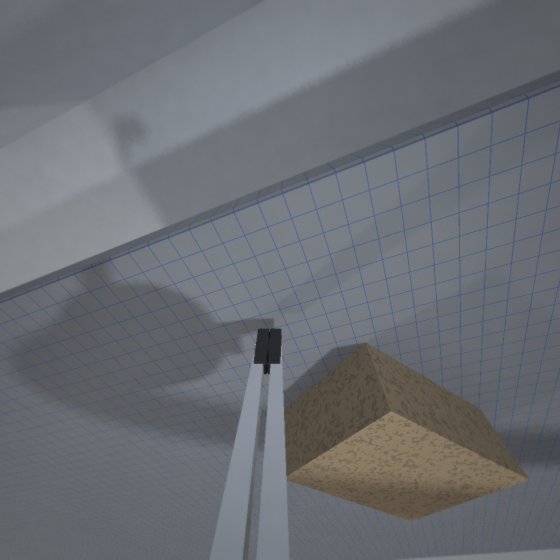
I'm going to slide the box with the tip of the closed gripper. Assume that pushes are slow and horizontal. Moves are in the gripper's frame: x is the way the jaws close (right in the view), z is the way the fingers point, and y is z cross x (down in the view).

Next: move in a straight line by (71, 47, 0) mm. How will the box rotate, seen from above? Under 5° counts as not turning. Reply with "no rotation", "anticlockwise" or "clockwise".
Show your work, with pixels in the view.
The push goes from (270, 333) to (372, 383).
In the view, it goes mostly right.
The center of mass is at (390, 440). Projected to the push's height, it's at (383, 421).
The push's line passes above the center of mass.
Pushing right, above the center of mass, turns it clockwise.
Answer: clockwise

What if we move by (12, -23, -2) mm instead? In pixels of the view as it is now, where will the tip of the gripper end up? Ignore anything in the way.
(289, 305)

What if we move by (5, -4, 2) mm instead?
(278, 326)
